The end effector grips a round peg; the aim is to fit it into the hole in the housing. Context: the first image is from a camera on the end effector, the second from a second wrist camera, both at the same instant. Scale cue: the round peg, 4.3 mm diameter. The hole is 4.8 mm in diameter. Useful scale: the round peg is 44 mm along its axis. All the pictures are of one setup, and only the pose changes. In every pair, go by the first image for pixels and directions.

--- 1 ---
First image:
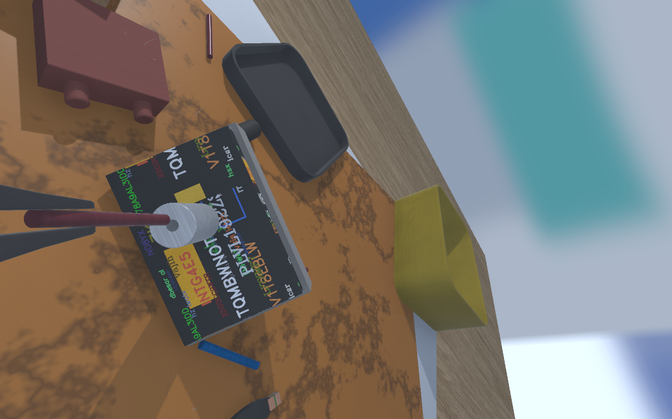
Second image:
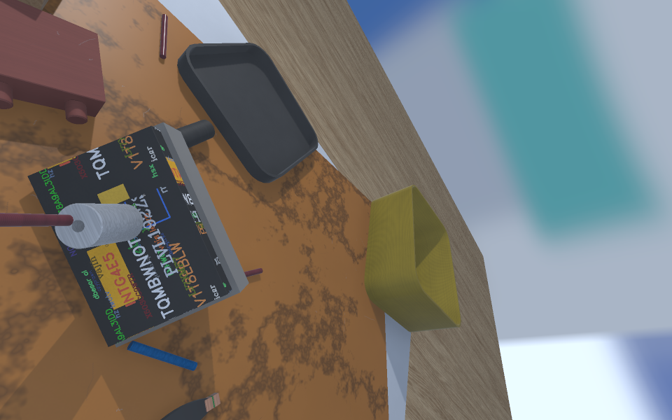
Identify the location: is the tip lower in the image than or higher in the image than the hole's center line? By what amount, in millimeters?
Higher, 2.5 mm

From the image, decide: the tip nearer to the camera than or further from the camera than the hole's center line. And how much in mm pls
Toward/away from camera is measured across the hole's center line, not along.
Further, 1.3 mm

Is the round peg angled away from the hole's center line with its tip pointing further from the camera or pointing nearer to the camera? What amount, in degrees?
Nearer, 7 degrees
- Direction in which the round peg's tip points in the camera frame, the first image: [0.06, 0.04, 1.00]

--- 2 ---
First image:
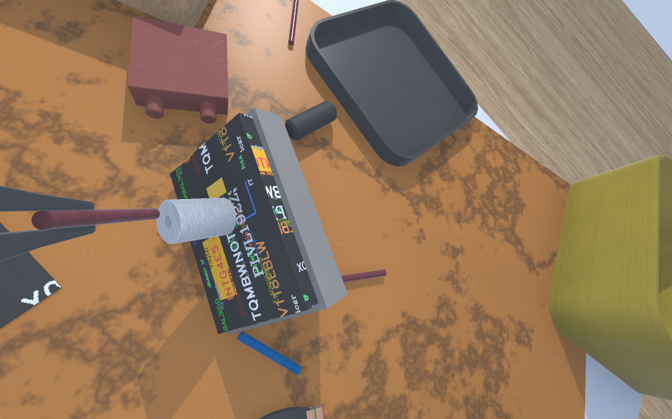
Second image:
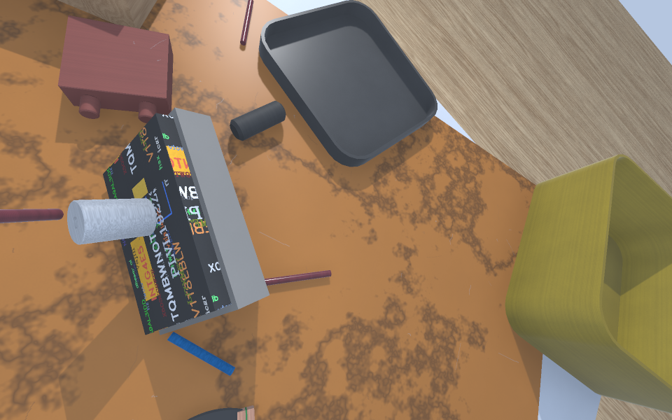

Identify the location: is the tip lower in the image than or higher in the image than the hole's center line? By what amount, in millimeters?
Higher, 3.7 mm

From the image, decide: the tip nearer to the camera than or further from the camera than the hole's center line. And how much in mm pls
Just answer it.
Nearer, 0.2 mm

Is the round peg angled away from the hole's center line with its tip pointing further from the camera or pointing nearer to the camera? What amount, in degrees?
Further, 35 degrees
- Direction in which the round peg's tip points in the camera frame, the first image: [-0.07, -0.02, 1.00]

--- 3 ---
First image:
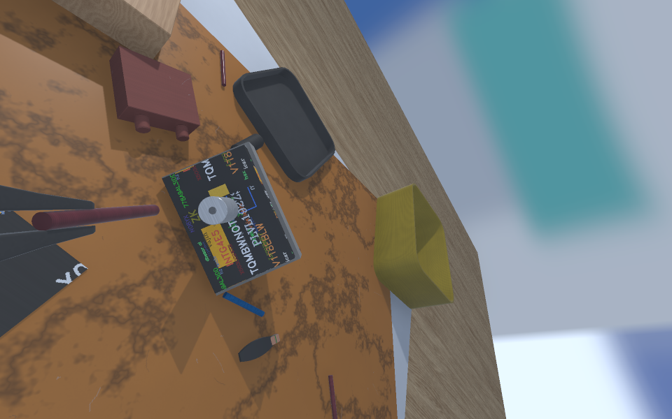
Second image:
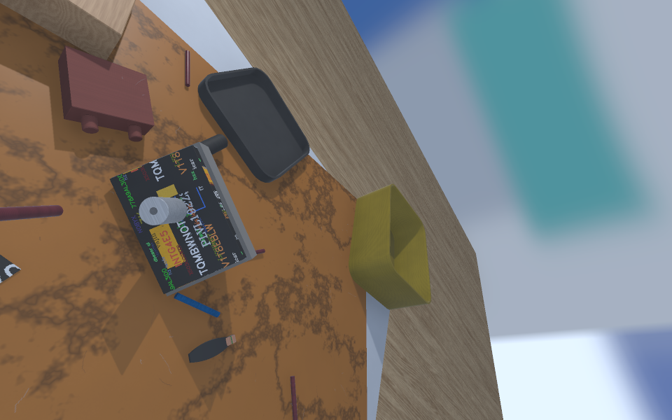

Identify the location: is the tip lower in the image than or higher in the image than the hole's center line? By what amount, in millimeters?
Higher, 1.5 mm

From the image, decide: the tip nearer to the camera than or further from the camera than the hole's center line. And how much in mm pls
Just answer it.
Nearer, 2.5 mm

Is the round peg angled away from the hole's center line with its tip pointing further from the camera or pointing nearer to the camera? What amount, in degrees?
0 degrees
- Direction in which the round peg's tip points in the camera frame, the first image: [-0.08, -0.06, 1.00]

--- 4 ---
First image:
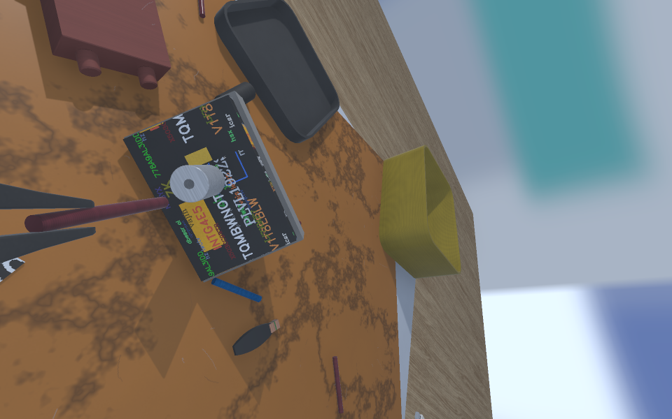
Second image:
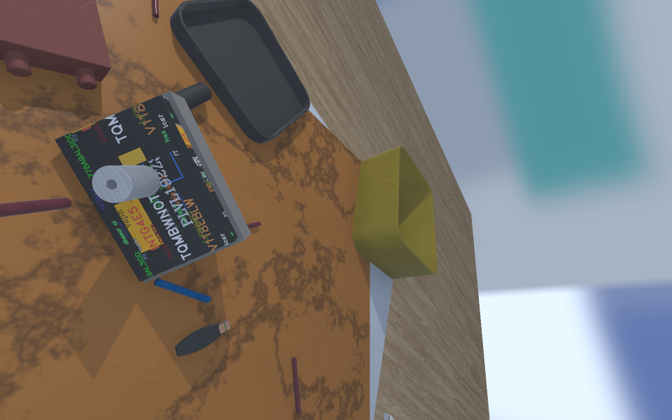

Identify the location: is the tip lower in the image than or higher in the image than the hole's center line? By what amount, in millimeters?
Lower, 5.1 mm

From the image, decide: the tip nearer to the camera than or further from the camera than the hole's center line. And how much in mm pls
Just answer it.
Nearer, 0.6 mm

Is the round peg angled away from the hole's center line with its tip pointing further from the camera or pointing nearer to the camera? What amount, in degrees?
Nearer, 7 degrees
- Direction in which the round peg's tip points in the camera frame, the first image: [0.05, -0.14, 0.99]
